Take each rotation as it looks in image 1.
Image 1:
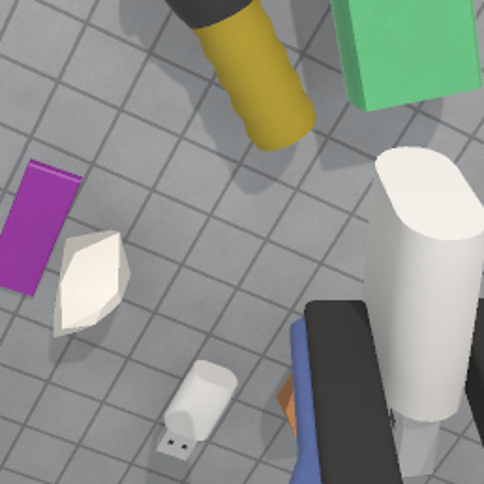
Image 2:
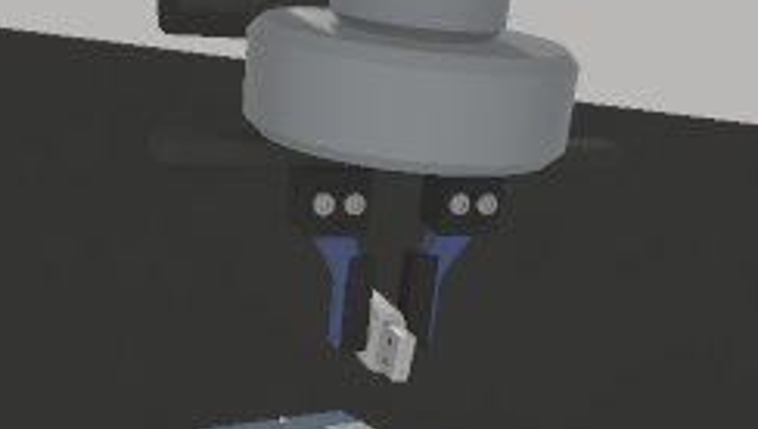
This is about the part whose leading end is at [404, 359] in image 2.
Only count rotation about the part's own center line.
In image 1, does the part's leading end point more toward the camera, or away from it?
away
